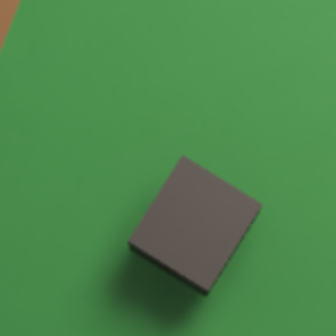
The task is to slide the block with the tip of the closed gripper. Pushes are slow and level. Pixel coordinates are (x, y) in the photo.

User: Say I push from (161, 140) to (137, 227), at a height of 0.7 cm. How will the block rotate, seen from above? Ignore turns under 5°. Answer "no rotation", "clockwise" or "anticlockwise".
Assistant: anticlockwise

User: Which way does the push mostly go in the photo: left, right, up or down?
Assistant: down
